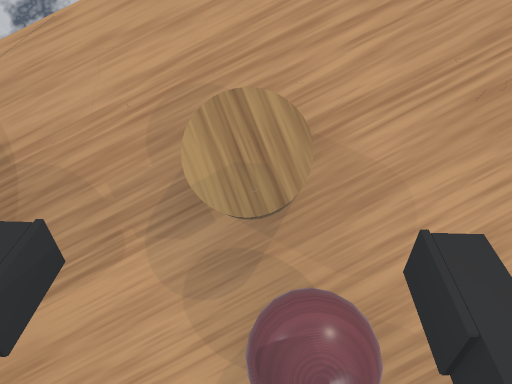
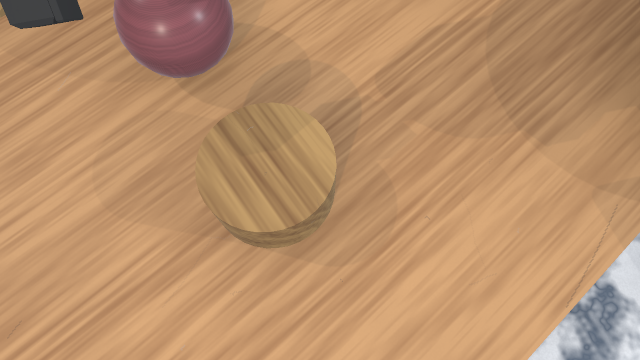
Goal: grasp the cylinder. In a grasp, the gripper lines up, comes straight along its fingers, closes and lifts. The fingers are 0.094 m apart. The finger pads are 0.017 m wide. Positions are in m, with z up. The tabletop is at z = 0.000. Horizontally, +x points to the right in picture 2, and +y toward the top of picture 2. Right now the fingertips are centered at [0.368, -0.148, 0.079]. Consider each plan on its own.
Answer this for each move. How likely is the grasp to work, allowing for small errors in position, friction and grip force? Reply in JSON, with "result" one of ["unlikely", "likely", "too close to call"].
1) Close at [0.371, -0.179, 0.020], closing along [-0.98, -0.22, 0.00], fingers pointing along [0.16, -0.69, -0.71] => {"result": "likely"}
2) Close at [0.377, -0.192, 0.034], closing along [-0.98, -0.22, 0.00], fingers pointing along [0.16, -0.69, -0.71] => {"result": "too close to call"}
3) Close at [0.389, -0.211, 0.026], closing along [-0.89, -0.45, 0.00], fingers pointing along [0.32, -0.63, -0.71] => {"result": "unlikely"}
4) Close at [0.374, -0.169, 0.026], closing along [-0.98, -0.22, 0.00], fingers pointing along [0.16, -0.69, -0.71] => {"result": "unlikely"}
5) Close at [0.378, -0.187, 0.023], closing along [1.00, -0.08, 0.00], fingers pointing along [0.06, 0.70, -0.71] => {"result": "likely"}
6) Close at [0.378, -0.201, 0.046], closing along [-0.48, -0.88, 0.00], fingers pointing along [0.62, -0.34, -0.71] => {"result": "unlikely"}
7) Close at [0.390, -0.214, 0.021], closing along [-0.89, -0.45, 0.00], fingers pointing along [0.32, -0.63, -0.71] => {"result": "unlikely"}
